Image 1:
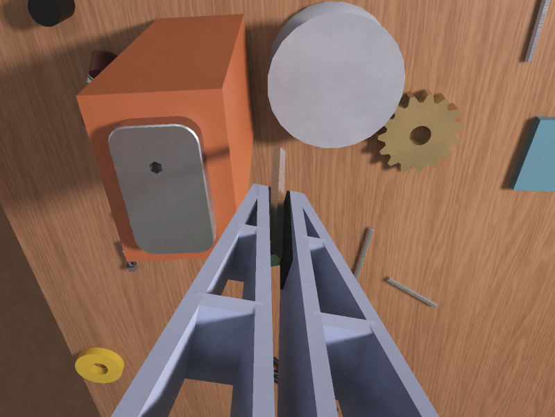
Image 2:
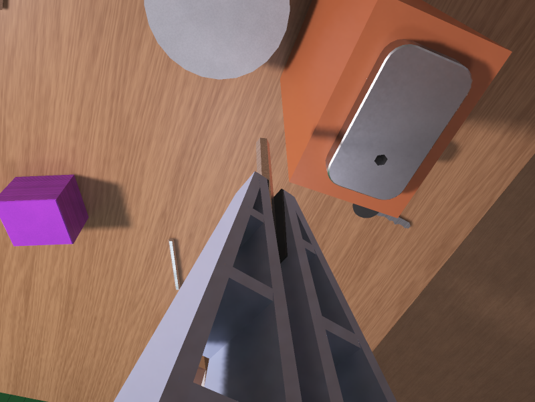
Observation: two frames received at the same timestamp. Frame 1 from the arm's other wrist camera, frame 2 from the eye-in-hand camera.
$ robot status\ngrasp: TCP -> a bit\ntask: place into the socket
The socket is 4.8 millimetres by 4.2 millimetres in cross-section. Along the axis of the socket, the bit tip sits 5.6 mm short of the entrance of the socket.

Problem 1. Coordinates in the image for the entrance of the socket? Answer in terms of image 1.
[155, 167]
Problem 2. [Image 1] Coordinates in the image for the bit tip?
[278, 152]
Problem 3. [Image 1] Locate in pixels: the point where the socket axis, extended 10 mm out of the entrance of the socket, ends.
[149, 182]
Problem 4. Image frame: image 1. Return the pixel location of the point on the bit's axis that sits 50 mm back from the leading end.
[273, 248]
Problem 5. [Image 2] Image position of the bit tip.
[262, 142]
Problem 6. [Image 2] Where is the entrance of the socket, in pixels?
[380, 160]
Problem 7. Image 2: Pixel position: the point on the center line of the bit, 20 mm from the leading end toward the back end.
[264, 173]
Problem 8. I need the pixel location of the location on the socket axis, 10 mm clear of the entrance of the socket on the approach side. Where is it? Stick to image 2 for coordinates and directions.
[387, 174]
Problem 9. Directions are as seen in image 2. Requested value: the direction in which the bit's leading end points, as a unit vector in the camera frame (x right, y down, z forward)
[-0.03, -0.57, 0.82]
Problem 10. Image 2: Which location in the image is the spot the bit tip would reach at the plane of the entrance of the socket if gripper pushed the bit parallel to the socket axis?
[262, 135]
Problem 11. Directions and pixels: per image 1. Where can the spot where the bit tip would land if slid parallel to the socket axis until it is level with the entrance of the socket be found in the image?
[278, 145]
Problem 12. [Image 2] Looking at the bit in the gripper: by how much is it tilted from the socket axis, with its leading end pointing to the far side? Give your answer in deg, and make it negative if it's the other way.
-1
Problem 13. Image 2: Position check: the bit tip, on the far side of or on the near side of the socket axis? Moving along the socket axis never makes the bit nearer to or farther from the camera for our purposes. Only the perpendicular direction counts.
near side
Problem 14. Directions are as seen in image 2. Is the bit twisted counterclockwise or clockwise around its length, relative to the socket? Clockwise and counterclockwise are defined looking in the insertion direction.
clockwise
